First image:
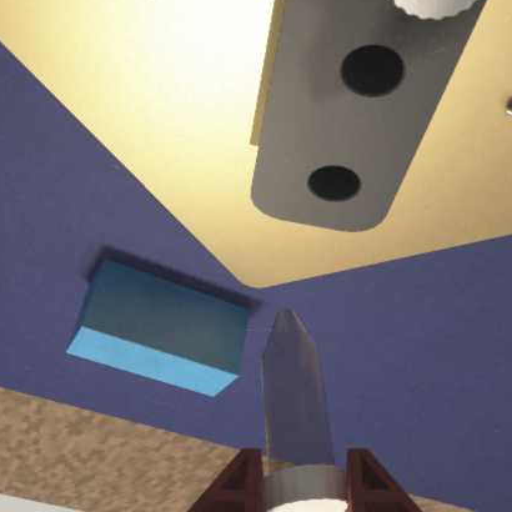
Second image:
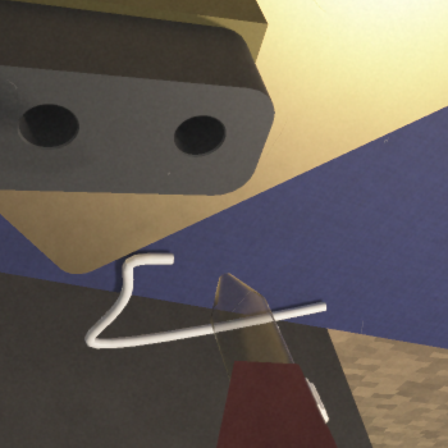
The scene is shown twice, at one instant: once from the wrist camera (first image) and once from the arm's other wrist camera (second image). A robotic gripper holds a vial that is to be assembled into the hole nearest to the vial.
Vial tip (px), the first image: [285, 311]
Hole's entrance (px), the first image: [334, 184]
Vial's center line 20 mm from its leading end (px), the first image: [293, 391]
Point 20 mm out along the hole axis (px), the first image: [330, 241]
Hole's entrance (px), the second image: [199, 136]
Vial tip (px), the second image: [225, 278]
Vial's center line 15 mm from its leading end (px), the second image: [242, 322]
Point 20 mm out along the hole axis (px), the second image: [213, 185]
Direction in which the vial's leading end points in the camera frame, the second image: [-0.30, -0.48, 0.82]
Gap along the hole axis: 42.8 mm
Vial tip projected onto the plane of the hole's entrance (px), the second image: [194, 161]
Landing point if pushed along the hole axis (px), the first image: [301, 179]

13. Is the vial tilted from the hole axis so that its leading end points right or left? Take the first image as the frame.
Left

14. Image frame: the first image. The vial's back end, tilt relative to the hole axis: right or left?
Right

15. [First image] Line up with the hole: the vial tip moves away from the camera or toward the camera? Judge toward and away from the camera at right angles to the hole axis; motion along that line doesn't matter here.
Away

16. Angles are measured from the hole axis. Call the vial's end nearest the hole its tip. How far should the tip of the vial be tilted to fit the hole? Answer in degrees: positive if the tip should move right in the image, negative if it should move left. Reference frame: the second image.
+4.4°

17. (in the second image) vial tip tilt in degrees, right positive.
-4.4
